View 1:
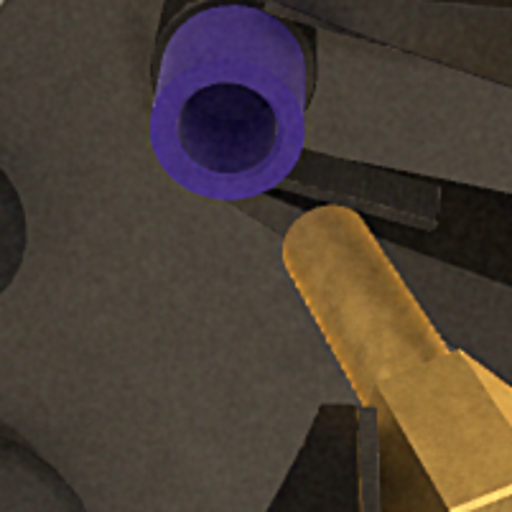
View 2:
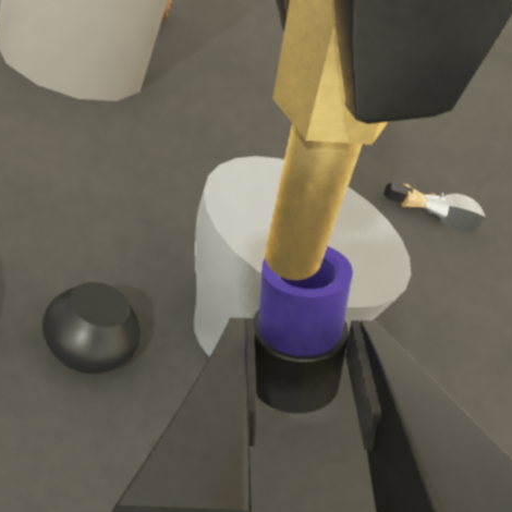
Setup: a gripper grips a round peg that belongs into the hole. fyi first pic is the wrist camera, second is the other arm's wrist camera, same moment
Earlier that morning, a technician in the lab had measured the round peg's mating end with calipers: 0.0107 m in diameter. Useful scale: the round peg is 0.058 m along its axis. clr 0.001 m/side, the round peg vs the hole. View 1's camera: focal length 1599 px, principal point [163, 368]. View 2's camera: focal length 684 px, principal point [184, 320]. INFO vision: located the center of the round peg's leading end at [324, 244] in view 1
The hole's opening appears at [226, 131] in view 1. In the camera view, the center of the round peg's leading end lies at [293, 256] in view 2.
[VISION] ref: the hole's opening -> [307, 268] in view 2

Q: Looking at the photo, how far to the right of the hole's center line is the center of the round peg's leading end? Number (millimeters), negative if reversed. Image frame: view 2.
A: -3.0

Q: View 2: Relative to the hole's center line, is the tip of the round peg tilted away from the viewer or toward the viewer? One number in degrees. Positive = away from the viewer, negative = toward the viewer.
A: 16

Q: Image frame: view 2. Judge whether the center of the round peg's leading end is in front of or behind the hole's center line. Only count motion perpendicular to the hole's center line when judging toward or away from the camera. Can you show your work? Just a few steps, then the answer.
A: View 2: tip at [293, 256], hole at [307, 268]
View 1: tip at [324, 244], hole at [226, 131]
Let g be the gap along the axis, d the offset away from view 2's camera, and s the offset to the right in view 2
s ≈ -3.0 mm
In view 2 it looks 2.0 mm out along the axis: 0.79 g + 0.61 d + 0.01 s = 2.0
In view 1 it looks 13.3 mm across the axis (right is positive): -0.97 d + 0.26 s = 13.3
Solving: g = 13.8 mm, d = -14.5 mm
Answer: in front

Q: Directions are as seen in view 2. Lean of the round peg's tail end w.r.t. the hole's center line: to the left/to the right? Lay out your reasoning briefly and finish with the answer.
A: Tip at [293, 256]
30 mm back along its center line: [325, 138]
If it were straight, that would be at [308, 104]
The difference has a component of 21.1 px to the right
At about 6.55 px/mm, that's 21.1 / 6.55 = 3.2 mm
Its tail end leans asin(3.2 / 30) = 6° that way, so its tip points to the left
Answer: right

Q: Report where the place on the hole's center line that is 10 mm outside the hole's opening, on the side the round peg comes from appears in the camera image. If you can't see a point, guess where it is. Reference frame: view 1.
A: [222, 168]

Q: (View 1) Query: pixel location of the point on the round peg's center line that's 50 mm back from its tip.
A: [480, 501]

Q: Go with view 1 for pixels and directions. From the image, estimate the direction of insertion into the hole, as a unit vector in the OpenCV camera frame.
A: [0.08, -0.57, 0.82]

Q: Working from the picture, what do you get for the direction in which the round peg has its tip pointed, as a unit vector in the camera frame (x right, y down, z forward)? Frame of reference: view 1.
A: [-0.22, -0.55, 0.80]

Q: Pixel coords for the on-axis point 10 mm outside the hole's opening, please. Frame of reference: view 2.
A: [311, 230]

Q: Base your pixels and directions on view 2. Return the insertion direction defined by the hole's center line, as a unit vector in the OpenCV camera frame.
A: [0.03, 0.74, 0.67]

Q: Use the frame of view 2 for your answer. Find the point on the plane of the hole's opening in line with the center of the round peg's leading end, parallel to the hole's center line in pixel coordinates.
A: [287, 310]

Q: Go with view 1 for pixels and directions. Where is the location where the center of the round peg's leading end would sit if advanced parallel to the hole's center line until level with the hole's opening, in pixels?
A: [324, 190]

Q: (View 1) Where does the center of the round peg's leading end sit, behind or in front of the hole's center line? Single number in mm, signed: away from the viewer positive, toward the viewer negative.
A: 7.6

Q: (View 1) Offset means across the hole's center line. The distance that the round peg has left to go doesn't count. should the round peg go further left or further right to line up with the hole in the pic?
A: further left
